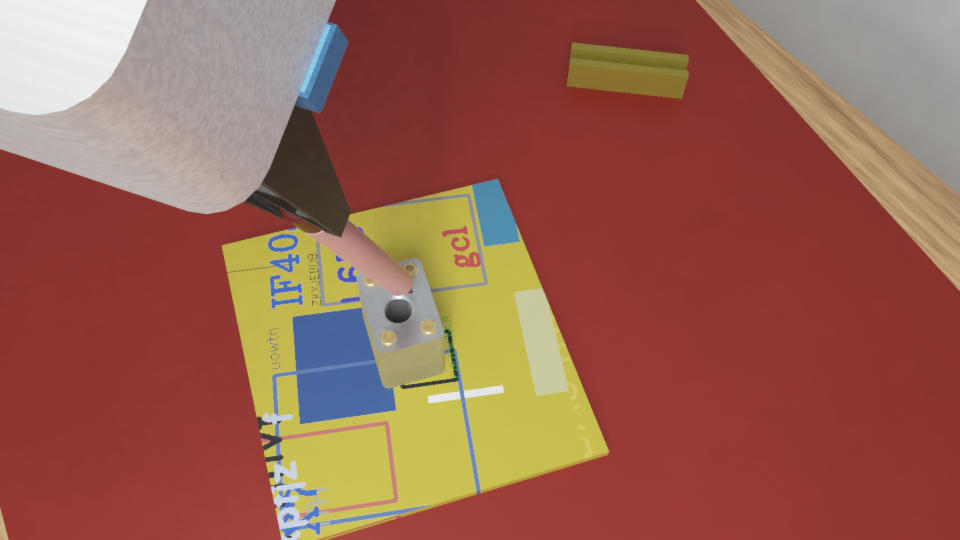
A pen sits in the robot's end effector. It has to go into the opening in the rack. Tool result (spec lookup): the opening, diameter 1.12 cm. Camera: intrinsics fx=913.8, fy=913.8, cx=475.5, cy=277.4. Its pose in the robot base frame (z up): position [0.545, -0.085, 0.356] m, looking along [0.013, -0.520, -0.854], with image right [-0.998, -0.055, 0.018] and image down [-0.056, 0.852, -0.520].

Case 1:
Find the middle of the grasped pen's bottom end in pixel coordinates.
[411, 291]

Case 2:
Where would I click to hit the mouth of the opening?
[398, 309]

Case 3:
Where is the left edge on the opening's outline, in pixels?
[384, 310]

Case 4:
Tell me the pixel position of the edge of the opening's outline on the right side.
[412, 308]

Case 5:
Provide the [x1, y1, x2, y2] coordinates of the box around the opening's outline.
[384, 297, 412, 321]

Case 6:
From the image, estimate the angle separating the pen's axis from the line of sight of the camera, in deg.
17

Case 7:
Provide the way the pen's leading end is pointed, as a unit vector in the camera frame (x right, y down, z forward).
[0.16, 0.19, 0.97]

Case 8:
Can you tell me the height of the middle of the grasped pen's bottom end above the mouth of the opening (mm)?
1

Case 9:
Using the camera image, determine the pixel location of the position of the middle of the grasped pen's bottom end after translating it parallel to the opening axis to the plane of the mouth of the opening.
[411, 293]

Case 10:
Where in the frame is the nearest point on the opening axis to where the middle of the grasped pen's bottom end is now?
[398, 307]

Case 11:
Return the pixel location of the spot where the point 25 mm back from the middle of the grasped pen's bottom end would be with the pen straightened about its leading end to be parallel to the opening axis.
[408, 258]

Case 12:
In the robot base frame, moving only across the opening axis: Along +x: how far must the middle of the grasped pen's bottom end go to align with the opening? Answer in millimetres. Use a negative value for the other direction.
+5

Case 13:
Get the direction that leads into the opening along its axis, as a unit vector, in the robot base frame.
[0.00, 0.00, -1.00]

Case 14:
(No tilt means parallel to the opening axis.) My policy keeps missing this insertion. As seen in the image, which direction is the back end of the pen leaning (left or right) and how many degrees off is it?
Left, 12 degrees

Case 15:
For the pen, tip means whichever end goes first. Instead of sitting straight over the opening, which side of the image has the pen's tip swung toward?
Right

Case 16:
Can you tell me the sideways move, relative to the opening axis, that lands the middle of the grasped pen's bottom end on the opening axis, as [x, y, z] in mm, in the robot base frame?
[4.7, 7.7, 0.0]

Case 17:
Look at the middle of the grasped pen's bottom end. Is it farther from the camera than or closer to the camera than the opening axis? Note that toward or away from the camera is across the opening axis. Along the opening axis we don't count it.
farther

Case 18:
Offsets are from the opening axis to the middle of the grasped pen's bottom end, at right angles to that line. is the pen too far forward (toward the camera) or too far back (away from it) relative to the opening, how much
too far back, 7 mm

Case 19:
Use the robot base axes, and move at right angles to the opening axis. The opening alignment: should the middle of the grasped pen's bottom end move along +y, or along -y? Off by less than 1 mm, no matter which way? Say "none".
+y

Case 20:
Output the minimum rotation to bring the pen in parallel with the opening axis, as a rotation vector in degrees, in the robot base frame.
[21, -9, 0]

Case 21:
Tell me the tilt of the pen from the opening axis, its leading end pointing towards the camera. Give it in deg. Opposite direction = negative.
-19

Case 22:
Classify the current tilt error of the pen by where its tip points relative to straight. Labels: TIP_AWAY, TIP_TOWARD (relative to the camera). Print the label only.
TIP_AWAY
